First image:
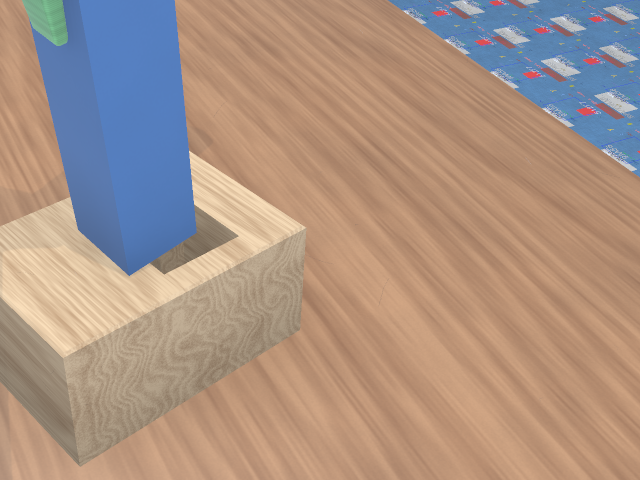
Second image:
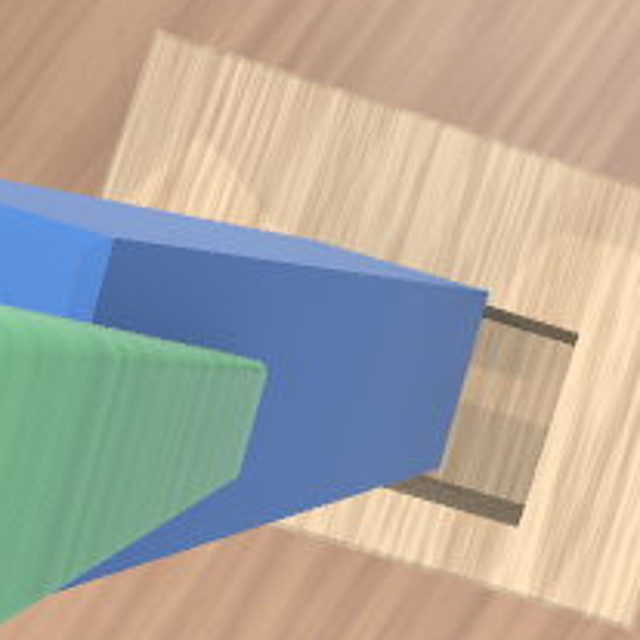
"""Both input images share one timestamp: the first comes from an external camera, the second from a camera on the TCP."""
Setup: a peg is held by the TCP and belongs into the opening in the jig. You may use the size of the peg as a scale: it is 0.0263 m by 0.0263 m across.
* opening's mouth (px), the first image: (173, 232)
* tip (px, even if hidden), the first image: (137, 233)
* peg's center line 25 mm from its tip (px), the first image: (128, 175)
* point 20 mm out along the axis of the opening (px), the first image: (171, 181)
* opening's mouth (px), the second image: (450, 400)
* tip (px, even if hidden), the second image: (380, 354)
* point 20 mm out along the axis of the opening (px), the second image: (433, 398)
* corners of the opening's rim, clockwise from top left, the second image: (382, 272), (579, 333), (518, 527), (318, 468)
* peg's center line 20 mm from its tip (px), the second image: (329, 355)
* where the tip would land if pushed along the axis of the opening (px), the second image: (383, 355)
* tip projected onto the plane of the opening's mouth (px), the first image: (138, 241)
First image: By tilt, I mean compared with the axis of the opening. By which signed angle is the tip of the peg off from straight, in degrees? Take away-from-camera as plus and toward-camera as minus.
+9°
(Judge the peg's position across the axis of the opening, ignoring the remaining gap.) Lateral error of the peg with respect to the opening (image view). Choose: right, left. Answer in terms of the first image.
Left
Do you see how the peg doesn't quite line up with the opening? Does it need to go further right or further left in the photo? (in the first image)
It needs to go further right.
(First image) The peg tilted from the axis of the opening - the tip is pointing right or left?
right
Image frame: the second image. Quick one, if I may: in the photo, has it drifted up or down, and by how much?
Up, 6.6 mm
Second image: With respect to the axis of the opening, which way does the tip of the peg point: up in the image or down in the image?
up
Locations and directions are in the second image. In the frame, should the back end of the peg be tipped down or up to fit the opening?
up
